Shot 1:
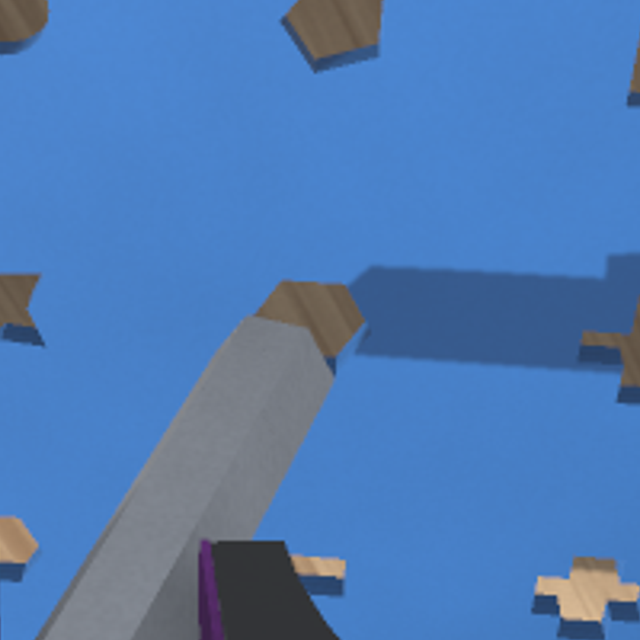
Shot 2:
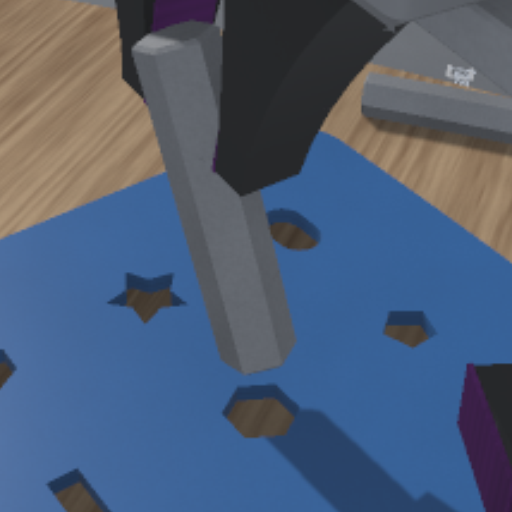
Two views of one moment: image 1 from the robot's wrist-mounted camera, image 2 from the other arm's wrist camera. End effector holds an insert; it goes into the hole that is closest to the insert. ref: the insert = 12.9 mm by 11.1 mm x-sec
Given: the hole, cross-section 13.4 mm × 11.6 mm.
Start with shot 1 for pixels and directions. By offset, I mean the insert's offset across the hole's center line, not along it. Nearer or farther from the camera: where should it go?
farther
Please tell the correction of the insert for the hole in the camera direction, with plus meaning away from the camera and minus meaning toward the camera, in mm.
+1.9 mm
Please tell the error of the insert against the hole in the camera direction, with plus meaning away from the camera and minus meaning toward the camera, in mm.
-1.9 mm
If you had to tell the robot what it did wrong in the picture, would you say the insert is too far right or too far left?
I'd say it's too far left.
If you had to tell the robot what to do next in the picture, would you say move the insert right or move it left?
I'd say move it right.
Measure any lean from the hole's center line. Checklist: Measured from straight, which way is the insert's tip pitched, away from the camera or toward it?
The tip is pitched 4° toward the camera.
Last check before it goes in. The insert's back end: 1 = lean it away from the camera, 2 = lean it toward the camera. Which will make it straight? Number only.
2
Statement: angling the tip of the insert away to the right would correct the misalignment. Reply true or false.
false
